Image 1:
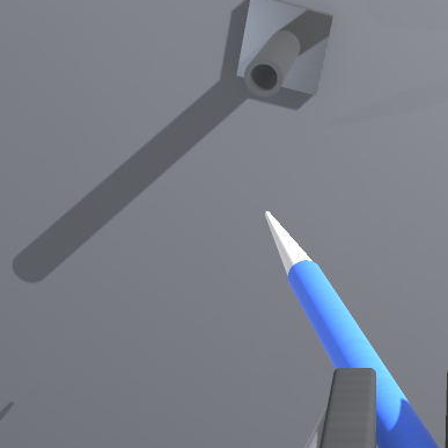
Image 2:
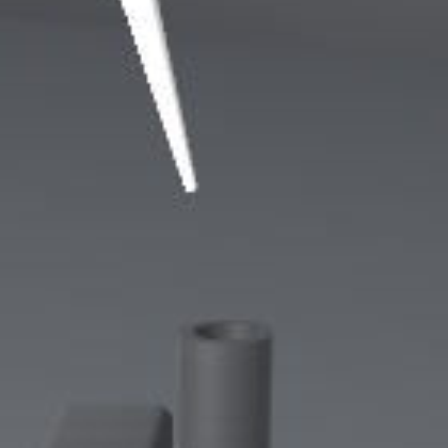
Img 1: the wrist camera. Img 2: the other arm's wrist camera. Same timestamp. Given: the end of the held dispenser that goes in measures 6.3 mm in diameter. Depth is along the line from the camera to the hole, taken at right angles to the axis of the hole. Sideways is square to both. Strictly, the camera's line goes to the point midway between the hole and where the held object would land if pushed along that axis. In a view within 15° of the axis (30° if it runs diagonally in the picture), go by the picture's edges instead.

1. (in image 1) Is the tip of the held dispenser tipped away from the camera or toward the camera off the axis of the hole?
away
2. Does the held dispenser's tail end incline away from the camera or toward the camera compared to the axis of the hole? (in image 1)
toward
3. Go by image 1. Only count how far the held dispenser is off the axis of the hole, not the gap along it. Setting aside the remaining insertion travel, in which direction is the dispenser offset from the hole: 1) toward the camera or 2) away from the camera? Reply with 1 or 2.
2
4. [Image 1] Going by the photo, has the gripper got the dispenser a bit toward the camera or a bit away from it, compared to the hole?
A bit away from the camera, 29.5 mm.
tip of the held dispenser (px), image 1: [267, 213]
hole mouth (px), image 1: [263, 77]
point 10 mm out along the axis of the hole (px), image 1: [258, 85]
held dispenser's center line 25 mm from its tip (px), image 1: [285, 244]
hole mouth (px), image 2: [226, 331]
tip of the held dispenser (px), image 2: [191, 189]
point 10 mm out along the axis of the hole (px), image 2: [228, 234]
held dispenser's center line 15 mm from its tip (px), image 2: [157, 64]
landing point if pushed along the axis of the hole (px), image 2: [190, 256]
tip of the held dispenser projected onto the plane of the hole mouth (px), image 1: [270, 203]
